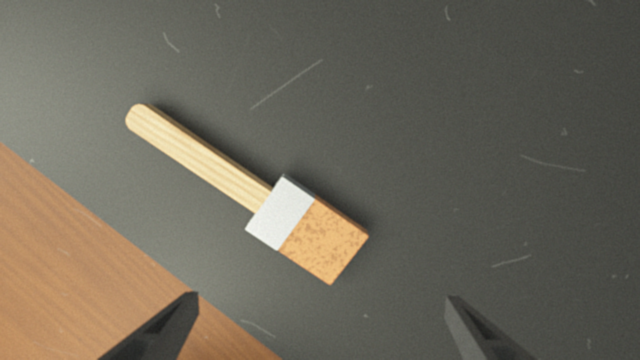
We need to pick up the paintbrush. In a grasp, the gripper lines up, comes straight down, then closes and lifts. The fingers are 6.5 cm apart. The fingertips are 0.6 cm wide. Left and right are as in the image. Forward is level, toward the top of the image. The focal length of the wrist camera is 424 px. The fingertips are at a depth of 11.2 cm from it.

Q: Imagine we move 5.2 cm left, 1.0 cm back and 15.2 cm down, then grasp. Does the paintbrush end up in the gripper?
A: No

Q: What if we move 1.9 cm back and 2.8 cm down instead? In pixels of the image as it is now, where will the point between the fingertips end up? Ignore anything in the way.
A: (322, 313)

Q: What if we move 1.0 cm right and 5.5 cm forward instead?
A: (364, 91)

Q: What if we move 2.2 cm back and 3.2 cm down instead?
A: (322, 316)
